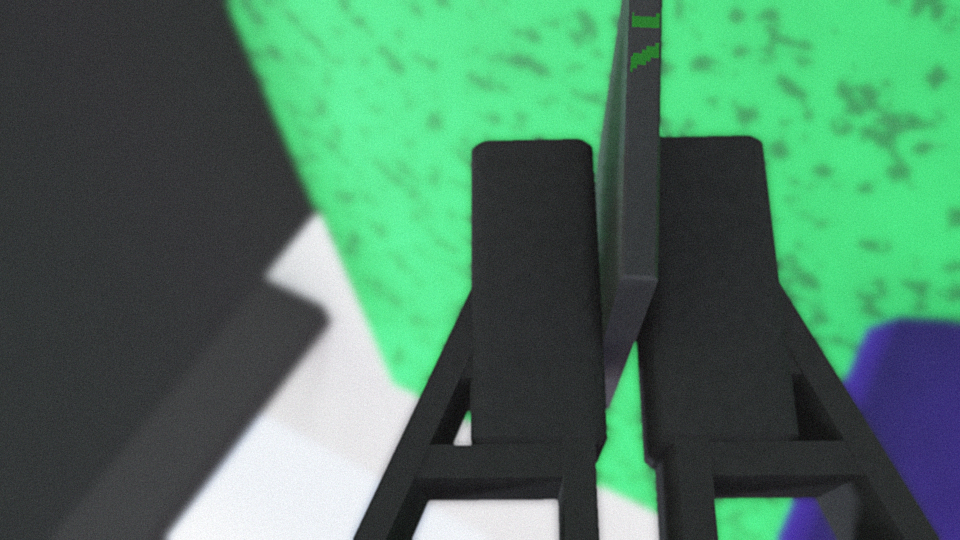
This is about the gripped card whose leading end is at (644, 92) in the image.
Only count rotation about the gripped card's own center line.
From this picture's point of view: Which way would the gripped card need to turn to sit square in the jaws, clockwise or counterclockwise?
Counterclockwise
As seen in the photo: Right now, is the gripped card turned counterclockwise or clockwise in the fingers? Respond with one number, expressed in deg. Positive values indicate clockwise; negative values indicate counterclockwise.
5
